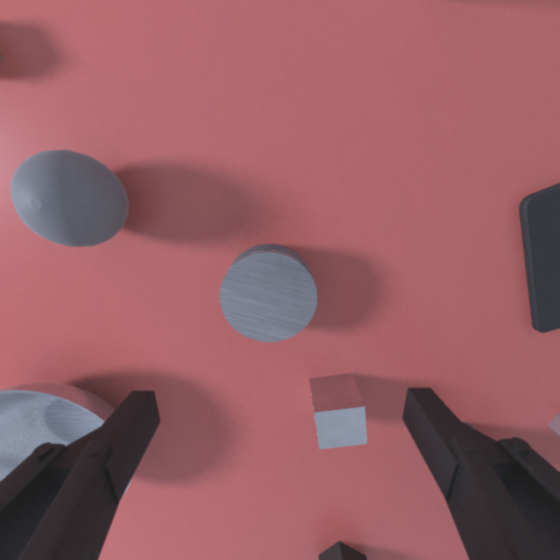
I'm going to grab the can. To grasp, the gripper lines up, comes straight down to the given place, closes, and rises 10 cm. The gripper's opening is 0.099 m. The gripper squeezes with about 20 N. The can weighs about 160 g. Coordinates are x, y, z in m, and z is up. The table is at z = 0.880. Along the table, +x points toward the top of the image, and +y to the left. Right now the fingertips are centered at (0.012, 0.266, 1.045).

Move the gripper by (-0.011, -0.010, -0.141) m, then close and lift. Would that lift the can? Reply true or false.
false

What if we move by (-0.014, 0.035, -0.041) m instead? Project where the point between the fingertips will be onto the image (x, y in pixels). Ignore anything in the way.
(217, 368)

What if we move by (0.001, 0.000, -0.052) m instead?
(280, 336)
